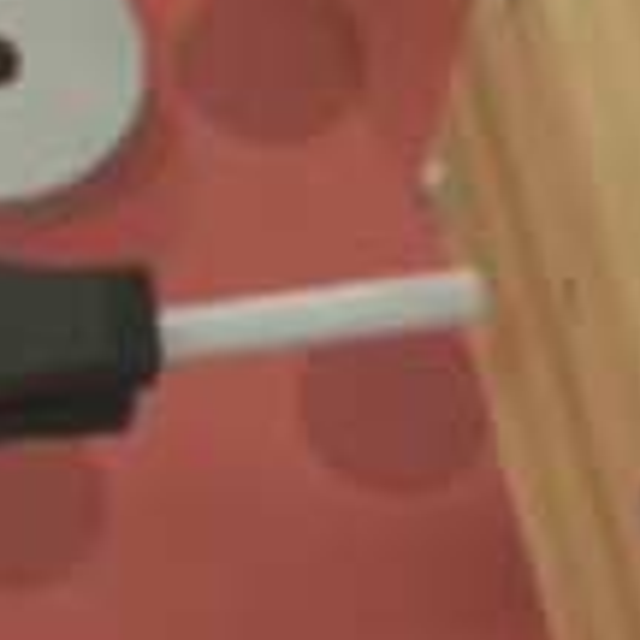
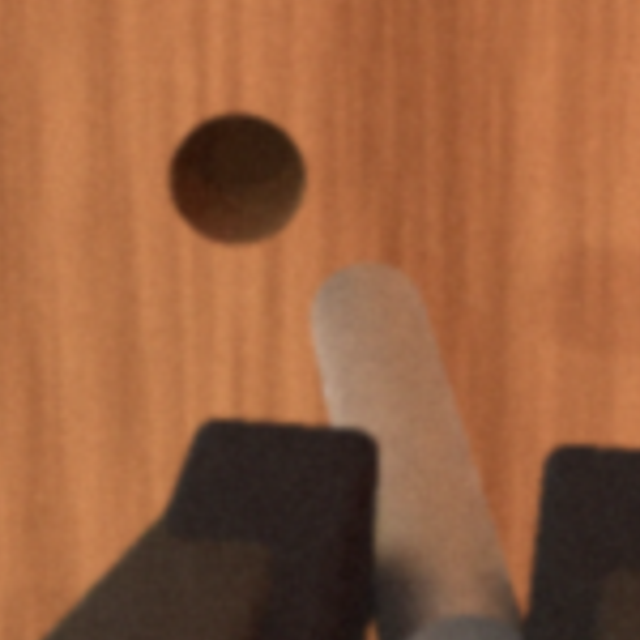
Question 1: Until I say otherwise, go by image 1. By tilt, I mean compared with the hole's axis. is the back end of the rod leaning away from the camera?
yes
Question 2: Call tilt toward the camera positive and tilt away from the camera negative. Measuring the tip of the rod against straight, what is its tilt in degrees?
+4°
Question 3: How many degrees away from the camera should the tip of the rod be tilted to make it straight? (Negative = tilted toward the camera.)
4°
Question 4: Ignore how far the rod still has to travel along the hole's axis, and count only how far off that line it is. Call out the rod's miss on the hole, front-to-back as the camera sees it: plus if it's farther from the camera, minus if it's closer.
+7 mm
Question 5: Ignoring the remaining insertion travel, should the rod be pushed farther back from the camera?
No.
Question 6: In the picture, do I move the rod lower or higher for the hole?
Move it lower in the picture.
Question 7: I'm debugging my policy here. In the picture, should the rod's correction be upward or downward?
Downward
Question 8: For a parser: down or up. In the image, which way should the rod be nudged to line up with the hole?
down
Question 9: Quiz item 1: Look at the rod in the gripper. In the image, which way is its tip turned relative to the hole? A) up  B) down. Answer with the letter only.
B
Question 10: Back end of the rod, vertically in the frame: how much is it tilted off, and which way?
2°, up
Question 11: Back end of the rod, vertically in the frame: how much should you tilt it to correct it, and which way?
2°, down
